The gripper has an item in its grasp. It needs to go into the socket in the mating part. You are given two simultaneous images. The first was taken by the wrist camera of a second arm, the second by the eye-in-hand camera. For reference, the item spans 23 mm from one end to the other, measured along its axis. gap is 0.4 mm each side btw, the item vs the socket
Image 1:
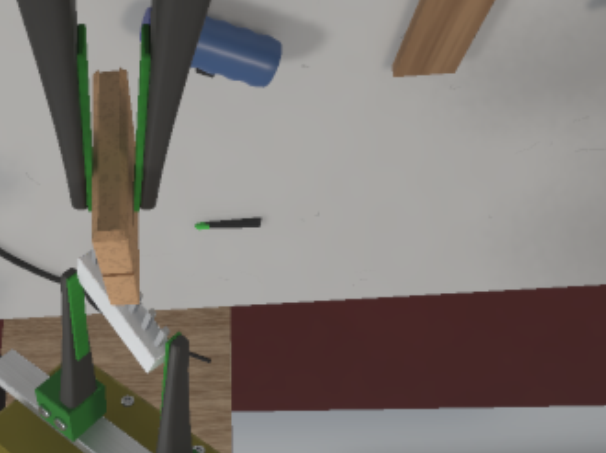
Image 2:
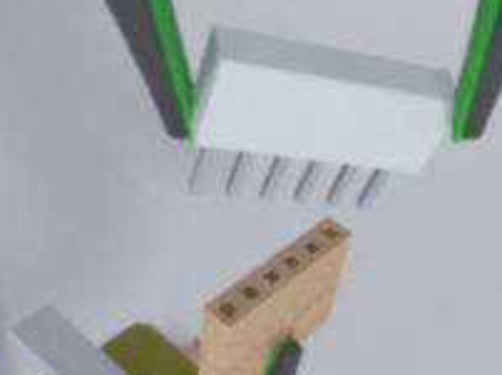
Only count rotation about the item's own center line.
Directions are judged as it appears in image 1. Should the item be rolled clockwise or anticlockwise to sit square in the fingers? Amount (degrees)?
Anticlockwise, 13°
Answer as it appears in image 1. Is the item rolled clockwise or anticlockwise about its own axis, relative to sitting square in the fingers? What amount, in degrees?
Clockwise, 13°
